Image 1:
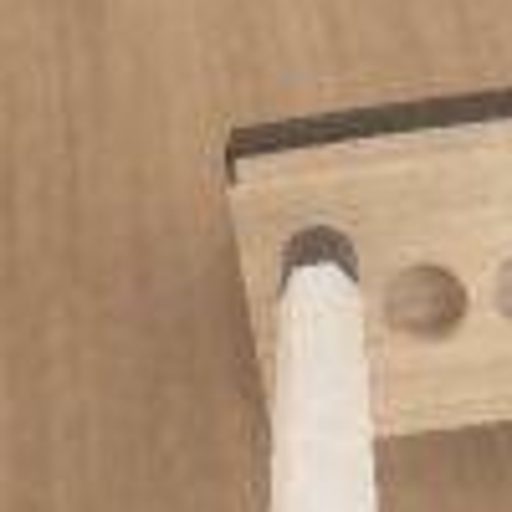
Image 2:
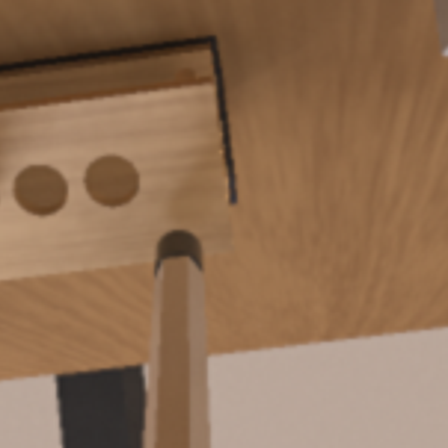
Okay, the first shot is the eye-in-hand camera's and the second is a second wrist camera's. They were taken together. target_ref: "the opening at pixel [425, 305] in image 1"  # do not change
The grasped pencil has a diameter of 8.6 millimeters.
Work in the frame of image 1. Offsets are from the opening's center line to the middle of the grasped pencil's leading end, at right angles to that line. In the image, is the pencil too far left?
Yes
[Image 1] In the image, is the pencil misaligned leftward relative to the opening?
Yes
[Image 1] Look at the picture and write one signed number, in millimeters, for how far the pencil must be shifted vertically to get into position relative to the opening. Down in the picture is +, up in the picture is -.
+9 mm
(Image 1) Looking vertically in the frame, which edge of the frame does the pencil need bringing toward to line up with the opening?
The bottom edge
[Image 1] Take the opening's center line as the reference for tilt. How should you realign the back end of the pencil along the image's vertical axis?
Tilt it up
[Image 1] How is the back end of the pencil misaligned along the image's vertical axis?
Tilted down
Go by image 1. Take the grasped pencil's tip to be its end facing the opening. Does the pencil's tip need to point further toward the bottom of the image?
Yes
